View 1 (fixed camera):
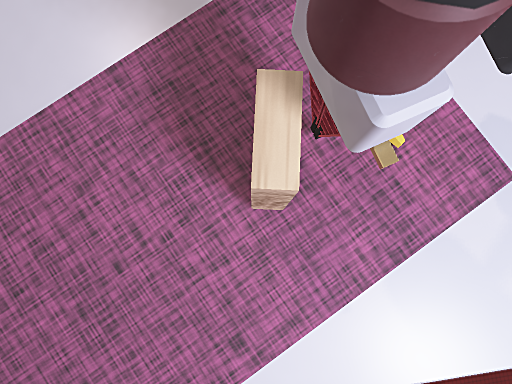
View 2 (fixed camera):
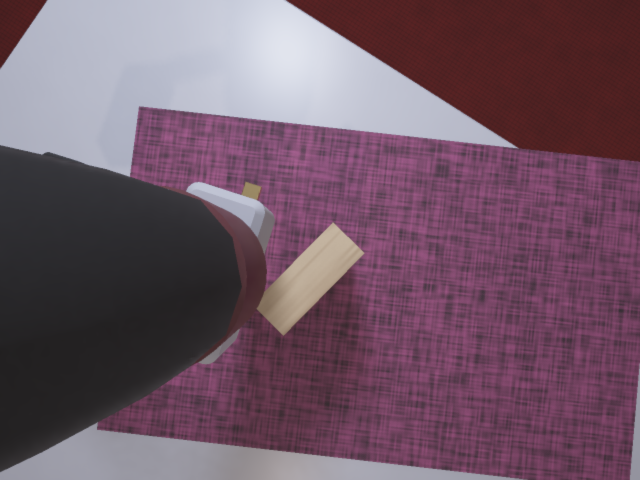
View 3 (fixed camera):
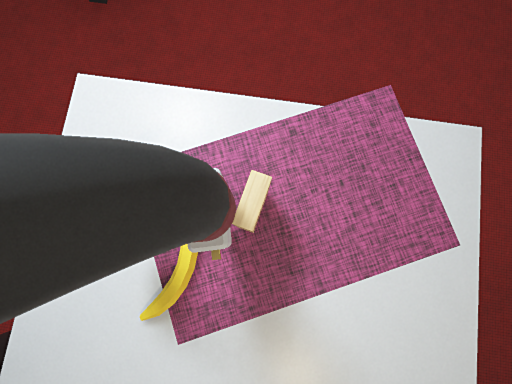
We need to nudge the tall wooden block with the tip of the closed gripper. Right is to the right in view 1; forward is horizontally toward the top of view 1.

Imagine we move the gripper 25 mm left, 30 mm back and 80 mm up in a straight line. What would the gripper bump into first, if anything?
The tall wooden block
